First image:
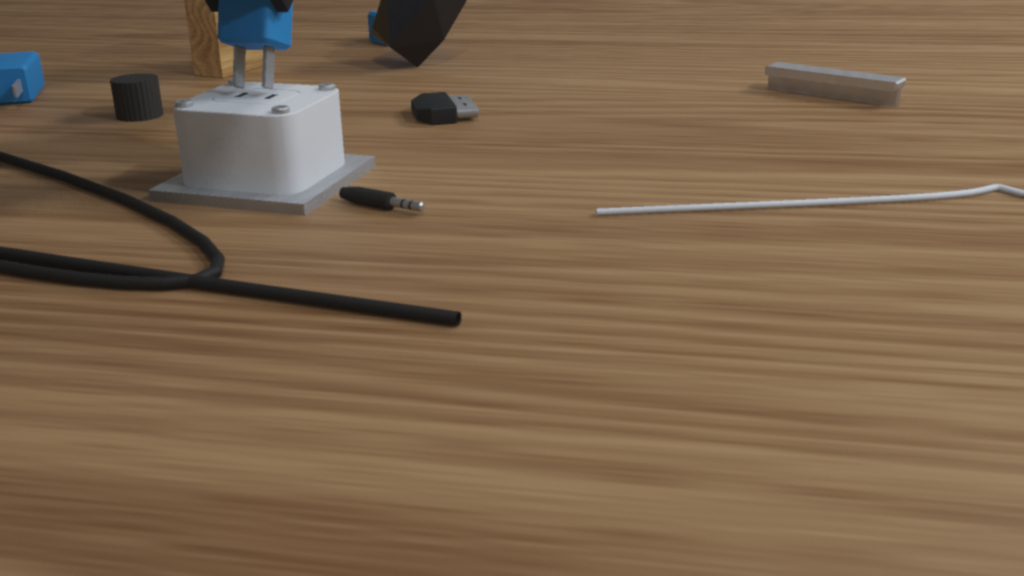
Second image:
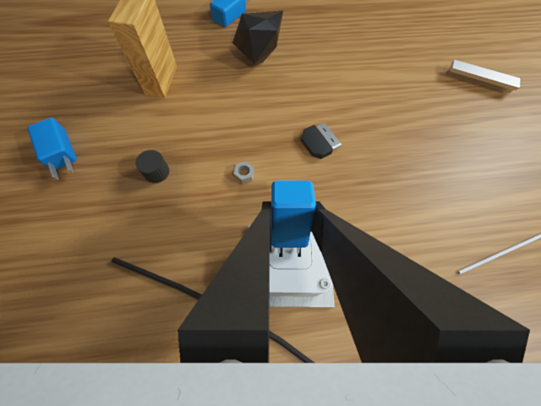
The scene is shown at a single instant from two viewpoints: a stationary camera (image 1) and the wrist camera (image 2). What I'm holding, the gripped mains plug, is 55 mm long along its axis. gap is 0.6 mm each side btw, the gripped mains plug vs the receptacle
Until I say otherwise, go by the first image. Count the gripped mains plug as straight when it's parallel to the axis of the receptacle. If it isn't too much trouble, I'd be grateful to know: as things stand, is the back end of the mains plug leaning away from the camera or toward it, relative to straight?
Away

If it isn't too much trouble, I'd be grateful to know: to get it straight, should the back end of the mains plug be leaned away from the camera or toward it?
Toward

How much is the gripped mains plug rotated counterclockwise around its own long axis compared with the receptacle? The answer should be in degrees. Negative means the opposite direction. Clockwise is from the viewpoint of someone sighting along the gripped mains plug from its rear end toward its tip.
0.0

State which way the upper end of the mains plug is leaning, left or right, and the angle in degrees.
Right, 8.7 degrees

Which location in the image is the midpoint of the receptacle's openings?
(256, 95)

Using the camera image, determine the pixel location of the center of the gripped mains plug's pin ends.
(252, 88)

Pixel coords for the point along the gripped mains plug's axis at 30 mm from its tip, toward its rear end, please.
(255, 9)

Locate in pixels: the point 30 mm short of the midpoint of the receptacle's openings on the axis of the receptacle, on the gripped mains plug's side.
(247, 16)

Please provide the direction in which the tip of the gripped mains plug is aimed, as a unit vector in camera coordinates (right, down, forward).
[-0.06, 1.00, 0.08]

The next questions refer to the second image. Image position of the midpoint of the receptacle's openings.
(290, 251)

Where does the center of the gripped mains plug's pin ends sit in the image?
(288, 249)

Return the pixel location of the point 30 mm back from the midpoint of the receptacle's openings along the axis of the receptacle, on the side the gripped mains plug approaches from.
(294, 239)

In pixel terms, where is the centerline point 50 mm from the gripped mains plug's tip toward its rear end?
(292, 198)

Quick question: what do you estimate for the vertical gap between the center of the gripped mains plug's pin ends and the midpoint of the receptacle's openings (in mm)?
2.7 mm

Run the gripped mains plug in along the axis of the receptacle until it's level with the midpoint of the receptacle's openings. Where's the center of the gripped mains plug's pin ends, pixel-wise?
(287, 250)

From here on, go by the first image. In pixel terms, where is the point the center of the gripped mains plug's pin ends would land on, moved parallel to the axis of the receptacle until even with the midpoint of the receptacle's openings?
(253, 95)

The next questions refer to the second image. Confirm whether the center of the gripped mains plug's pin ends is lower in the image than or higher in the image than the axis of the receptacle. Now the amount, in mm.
Higher, 0.6 mm
